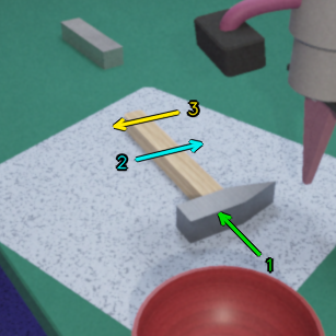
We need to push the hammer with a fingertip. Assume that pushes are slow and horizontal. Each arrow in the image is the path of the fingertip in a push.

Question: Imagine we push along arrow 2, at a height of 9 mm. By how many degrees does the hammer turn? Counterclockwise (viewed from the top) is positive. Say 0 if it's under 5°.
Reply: -27
